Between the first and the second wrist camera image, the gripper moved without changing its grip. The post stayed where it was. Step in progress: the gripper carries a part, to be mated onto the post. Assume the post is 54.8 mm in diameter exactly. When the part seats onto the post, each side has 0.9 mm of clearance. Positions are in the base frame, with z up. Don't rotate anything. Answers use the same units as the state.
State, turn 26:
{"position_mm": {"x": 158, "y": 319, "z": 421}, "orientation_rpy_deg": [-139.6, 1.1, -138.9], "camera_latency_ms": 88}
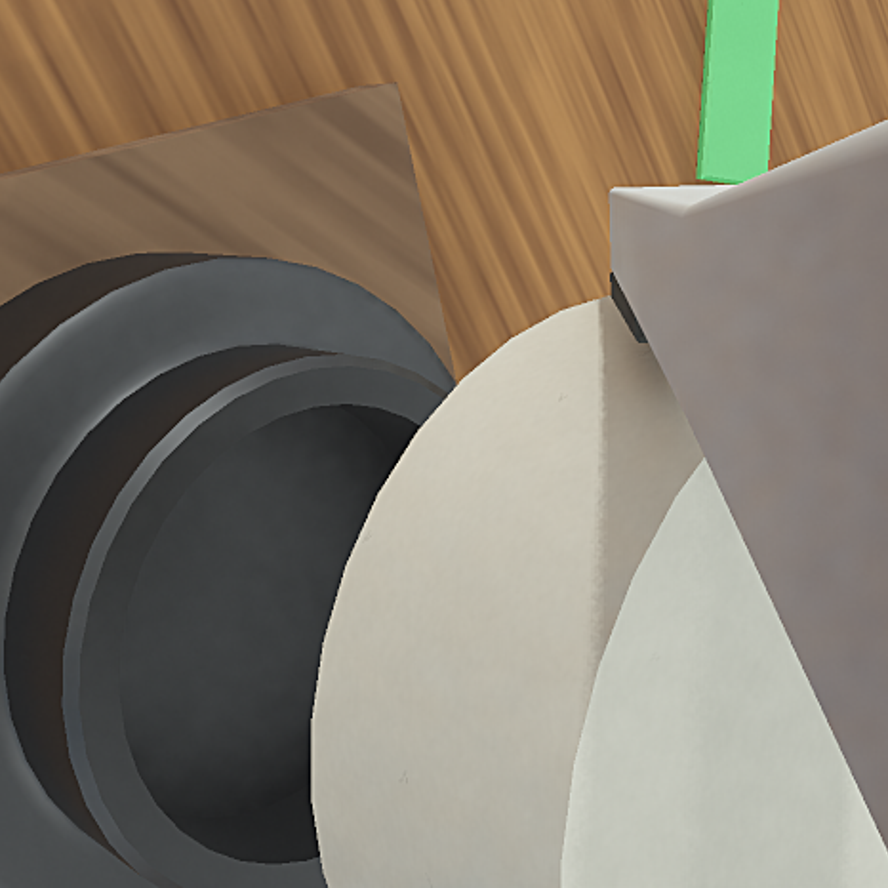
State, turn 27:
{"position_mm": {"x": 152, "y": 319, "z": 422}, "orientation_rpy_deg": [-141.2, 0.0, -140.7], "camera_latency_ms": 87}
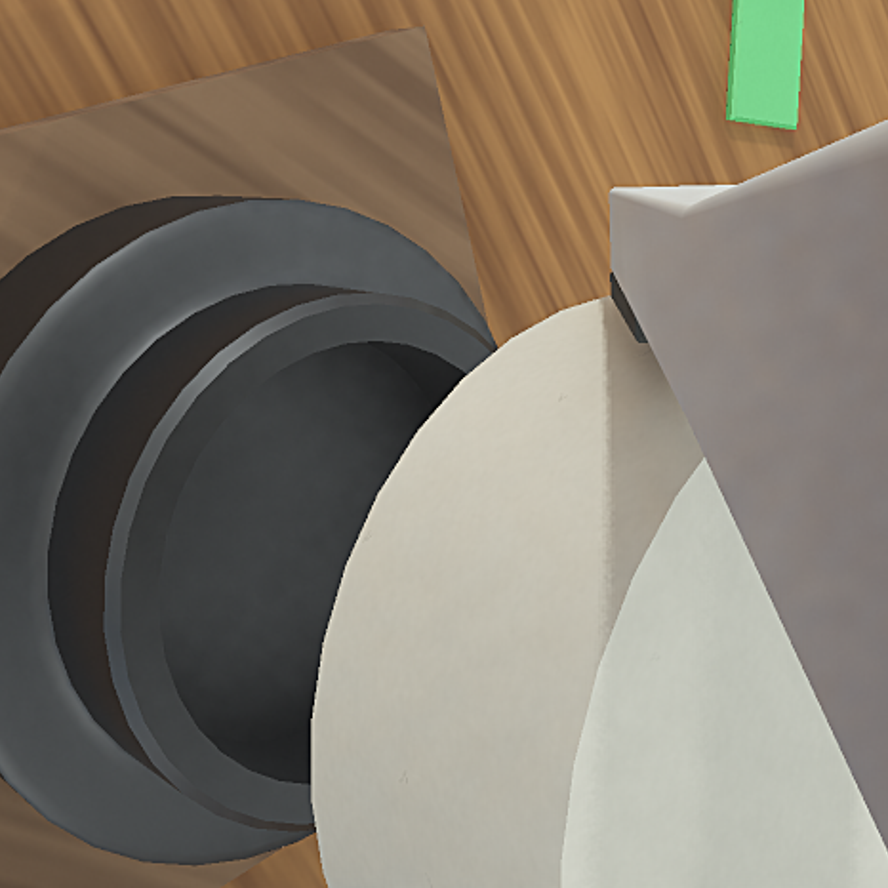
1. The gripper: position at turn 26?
{"x": 158, "y": 319, "z": 421}

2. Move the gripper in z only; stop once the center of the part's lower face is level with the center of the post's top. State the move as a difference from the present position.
{"x": 0, "y": 0, "z": -40}

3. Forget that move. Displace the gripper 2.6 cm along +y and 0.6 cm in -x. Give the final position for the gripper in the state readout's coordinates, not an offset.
{"x": 146, "y": 345, "z": 422}
